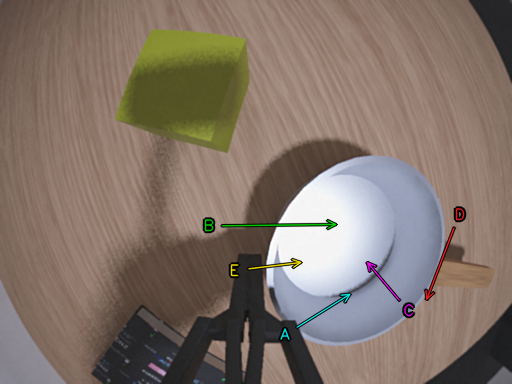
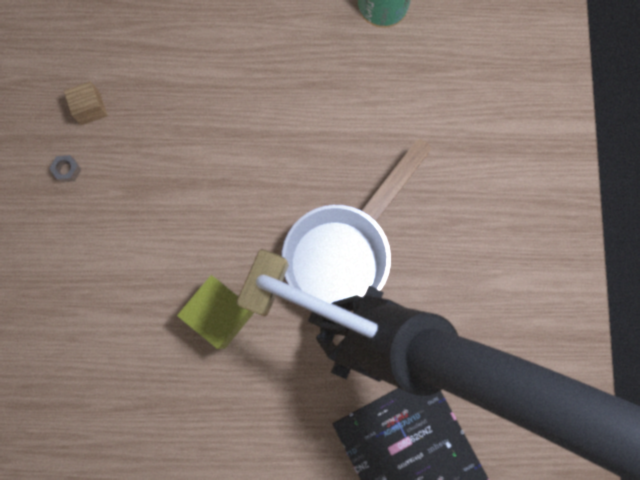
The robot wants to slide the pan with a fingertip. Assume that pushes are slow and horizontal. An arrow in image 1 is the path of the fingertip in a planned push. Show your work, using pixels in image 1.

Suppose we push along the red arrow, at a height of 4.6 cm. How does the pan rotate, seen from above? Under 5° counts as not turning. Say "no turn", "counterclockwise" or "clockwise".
Center of mass: (360, 249)
Path: (454, 227) to (426, 298)
Looking along the push, its line passes 7.8 cm left of the center of mass.
Pushing on the left turns it clockwise.
Answer: clockwise
